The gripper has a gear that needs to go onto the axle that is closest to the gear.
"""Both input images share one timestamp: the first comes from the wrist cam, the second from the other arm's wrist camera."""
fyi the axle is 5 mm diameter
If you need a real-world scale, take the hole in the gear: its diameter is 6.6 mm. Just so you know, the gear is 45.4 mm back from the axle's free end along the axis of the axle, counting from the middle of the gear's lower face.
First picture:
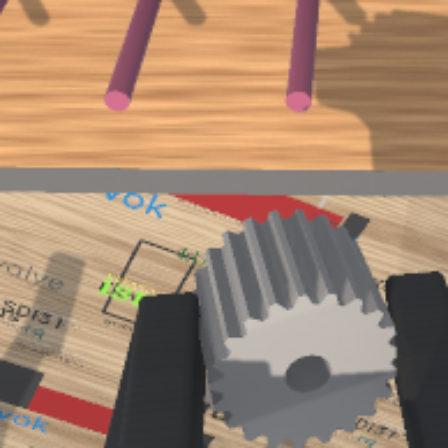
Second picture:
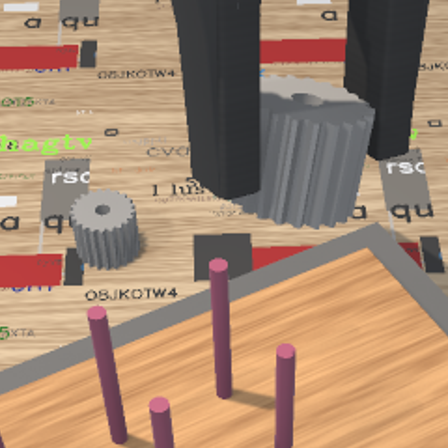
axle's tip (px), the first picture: [298, 101]
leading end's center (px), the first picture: [279, 283]
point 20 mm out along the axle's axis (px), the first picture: [291, 171]
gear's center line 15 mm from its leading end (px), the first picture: [299, 347]
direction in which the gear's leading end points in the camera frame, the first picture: [-0.20, -0.42, 0.88]
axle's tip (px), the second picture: [286, 350]
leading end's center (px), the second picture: [290, 200]
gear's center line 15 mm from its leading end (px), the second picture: [302, 127]
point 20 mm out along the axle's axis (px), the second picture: [287, 289]
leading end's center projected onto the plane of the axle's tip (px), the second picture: [286, 352]
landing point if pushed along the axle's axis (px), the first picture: [297, 104]
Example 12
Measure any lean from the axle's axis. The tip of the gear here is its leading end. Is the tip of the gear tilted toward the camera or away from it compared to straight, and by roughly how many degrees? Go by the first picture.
Away from the camera, 12°
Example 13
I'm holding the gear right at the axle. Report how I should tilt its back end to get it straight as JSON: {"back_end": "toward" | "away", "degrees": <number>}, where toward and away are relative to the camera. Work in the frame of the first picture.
{"back_end": "away", "degrees": 12}
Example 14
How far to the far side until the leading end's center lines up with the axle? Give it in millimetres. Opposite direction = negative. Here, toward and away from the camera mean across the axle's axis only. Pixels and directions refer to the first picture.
-0.6
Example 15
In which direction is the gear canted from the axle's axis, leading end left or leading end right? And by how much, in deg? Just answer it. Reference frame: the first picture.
15° left
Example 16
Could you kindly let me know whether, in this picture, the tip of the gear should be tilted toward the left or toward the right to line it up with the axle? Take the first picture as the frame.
The tip should be tilted toward the right.
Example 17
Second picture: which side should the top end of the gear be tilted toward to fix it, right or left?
left
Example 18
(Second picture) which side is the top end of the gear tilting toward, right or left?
right
